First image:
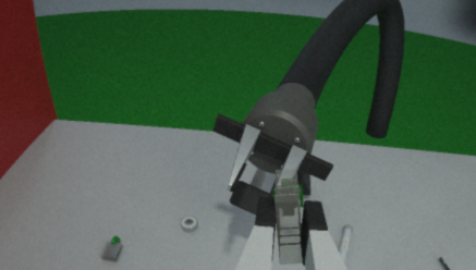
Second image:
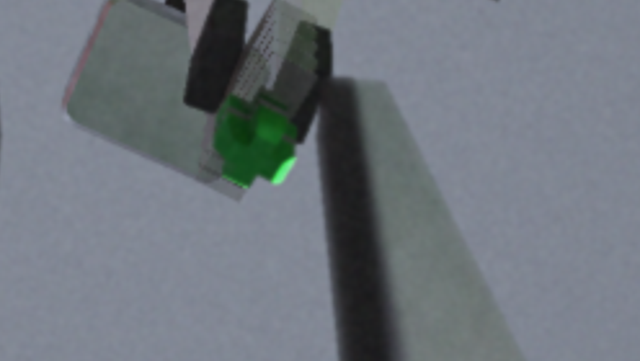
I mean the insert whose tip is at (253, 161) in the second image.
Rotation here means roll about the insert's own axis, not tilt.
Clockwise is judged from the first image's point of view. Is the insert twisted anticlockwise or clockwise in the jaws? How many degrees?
Anticlockwise, 9 degrees
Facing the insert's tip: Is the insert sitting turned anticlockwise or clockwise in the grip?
Clockwise
